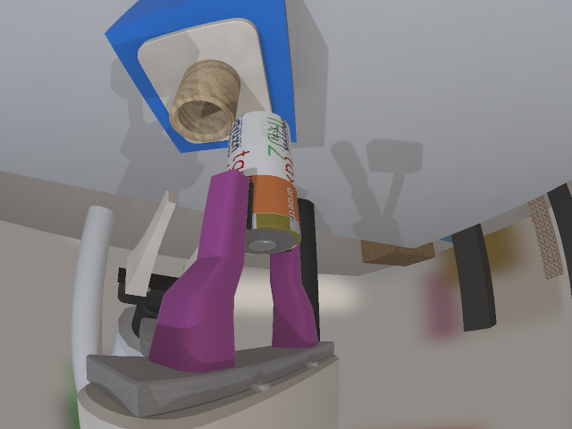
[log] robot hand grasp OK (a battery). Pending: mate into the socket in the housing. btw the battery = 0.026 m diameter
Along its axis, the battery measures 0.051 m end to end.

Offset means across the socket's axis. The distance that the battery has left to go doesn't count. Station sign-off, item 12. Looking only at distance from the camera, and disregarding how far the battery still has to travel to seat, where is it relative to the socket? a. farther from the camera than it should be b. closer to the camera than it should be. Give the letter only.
b

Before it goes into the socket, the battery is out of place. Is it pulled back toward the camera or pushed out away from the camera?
Pulled back

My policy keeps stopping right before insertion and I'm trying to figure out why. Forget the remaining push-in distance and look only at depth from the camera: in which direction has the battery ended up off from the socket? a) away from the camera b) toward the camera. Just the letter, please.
b

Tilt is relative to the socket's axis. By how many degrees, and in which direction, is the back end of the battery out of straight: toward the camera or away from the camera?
4°, toward the camera

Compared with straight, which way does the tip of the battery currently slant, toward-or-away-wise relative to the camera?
Away from the camera

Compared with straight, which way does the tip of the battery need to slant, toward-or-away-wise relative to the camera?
Toward the camera

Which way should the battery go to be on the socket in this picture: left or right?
left

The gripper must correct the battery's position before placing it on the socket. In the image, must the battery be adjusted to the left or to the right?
To the left

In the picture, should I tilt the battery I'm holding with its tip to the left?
No

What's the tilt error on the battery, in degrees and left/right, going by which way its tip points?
2° left

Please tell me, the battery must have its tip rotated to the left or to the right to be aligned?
To the right.
